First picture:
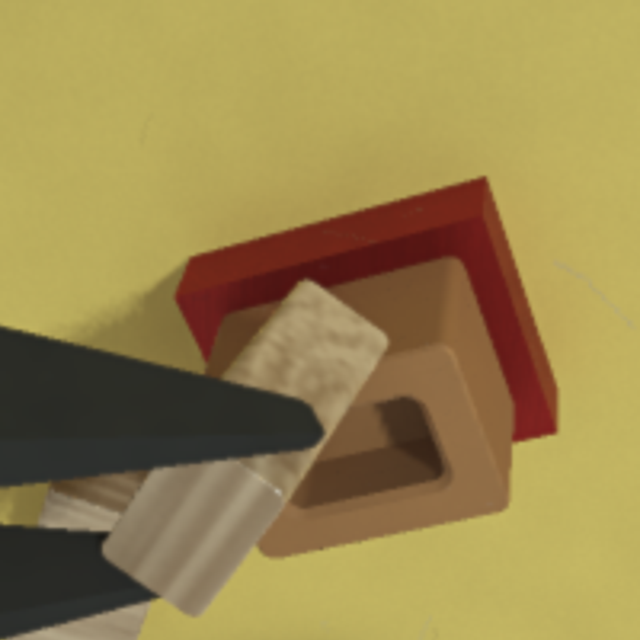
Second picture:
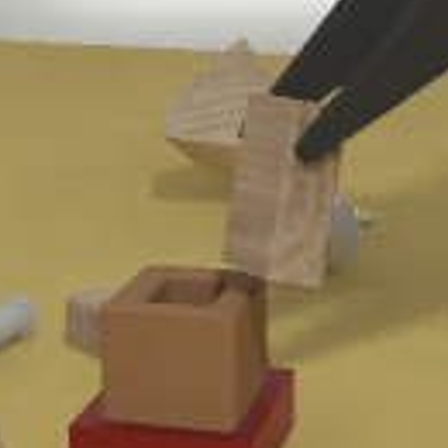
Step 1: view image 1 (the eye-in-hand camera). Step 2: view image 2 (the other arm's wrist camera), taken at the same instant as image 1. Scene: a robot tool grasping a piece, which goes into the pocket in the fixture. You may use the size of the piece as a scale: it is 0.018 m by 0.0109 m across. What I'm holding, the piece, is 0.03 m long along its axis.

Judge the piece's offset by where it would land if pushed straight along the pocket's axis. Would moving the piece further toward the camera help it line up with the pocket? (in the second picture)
No
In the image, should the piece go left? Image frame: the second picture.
Yes
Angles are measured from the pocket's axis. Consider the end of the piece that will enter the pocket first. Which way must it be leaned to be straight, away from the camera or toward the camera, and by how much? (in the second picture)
Away from the camera, 7°
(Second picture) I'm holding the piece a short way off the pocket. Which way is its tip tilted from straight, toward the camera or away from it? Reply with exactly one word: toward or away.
toward
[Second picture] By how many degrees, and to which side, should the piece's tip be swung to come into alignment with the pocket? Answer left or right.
10 degrees, right
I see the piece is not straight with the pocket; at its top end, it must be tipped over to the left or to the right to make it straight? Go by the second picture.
It must be tipped to the left.
